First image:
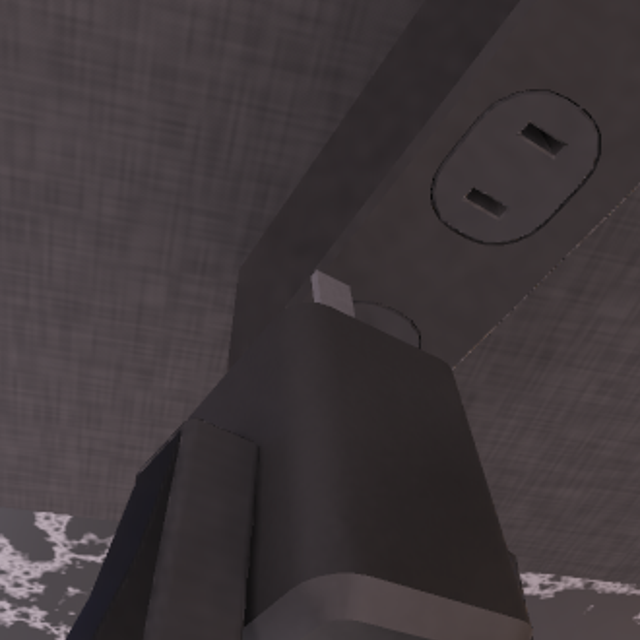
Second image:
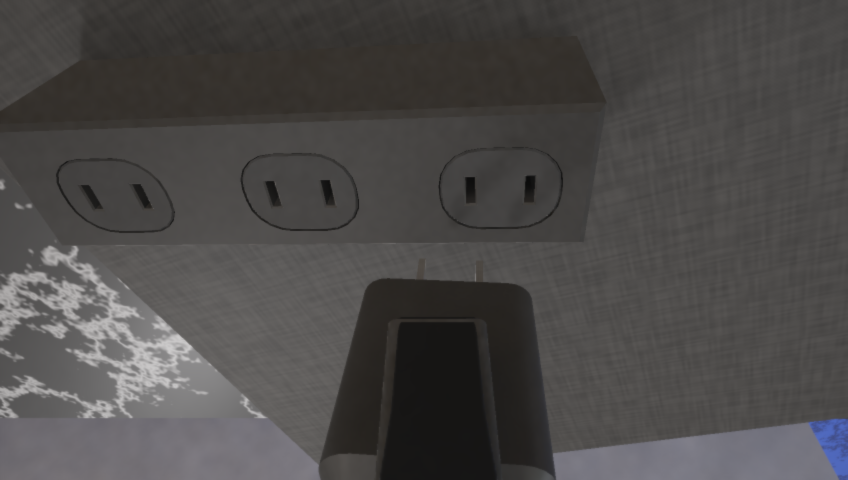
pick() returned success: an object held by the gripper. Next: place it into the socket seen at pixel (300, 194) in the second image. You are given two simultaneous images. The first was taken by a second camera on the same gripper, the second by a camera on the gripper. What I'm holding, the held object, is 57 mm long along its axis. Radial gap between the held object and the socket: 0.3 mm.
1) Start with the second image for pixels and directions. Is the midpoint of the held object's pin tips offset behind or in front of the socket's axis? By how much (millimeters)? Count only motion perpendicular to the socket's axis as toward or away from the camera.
behind, 5 mm

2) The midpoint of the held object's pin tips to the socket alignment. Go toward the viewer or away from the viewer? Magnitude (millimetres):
toward, 5 mm

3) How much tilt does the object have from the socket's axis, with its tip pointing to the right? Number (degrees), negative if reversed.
1

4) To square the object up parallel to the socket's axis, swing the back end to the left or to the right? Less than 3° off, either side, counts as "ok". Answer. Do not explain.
ok

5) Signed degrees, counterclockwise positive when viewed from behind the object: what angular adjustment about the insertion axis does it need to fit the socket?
+3

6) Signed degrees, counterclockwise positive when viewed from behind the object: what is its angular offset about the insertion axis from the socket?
-3

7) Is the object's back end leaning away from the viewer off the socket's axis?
no

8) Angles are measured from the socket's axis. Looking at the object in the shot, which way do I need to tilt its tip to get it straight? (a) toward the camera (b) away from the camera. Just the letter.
a
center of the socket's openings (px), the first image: (514, 173)
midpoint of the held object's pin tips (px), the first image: (307, 305)
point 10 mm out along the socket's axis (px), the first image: (531, 207)
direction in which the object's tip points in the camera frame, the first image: [-0.08, -0.63, 0.77]
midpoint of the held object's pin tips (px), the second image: (450, 269)
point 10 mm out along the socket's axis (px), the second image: (287, 221)
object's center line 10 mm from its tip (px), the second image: (448, 299)
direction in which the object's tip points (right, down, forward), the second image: [0.08, -0.58, 0.81]
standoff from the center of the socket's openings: 7 mm
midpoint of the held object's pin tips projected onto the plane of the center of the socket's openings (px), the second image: (451, 248)
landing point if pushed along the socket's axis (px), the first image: (306, 278)

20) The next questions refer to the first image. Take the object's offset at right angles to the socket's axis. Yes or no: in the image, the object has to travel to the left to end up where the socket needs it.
No

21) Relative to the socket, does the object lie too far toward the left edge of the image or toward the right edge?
It lies too far toward the left edge.

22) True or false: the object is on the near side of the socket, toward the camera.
False

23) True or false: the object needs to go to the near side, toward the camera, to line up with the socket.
True
